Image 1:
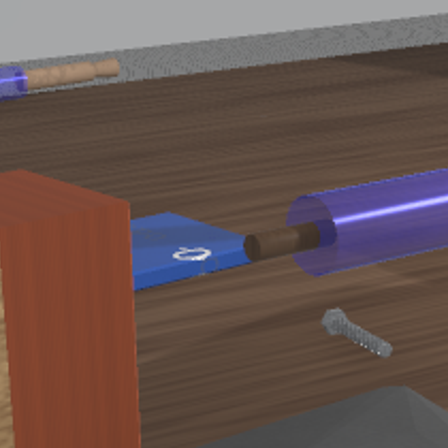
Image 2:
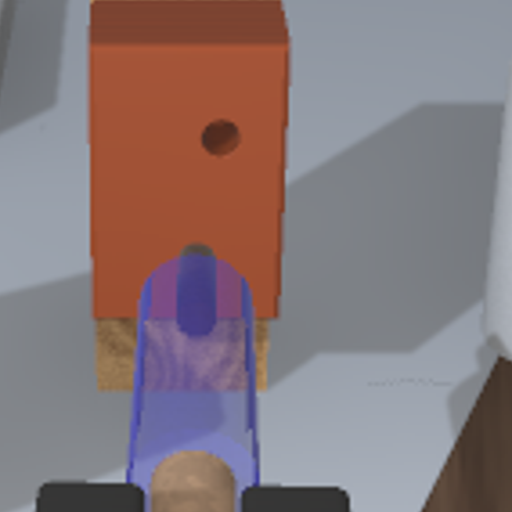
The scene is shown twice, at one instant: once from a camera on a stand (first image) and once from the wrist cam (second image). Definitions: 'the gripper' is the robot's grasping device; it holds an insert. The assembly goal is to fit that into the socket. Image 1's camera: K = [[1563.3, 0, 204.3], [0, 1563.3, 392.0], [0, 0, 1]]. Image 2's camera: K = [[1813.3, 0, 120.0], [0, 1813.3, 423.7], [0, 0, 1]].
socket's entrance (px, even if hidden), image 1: (65, 265)
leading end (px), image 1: (251, 248)
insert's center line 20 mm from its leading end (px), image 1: (360, 225)
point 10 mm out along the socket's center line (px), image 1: (128, 250)
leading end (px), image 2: (196, 259)
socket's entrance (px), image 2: (221, 138)
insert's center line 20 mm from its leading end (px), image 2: (195, 349)
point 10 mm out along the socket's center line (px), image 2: (224, 171)
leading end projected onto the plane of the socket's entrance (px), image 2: (191, 158)
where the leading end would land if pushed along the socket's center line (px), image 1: (81, 289)

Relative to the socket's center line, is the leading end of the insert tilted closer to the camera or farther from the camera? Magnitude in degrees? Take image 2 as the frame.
1 degree closer

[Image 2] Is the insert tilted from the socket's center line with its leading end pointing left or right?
right

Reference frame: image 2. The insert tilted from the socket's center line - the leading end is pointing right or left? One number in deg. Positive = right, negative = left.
2

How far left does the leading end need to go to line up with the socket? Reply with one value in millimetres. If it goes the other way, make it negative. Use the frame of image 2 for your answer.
-3.8

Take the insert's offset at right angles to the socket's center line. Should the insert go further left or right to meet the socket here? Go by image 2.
right

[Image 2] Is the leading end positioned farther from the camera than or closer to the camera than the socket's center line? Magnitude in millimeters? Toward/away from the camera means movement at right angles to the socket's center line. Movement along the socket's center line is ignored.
2.2 mm farther
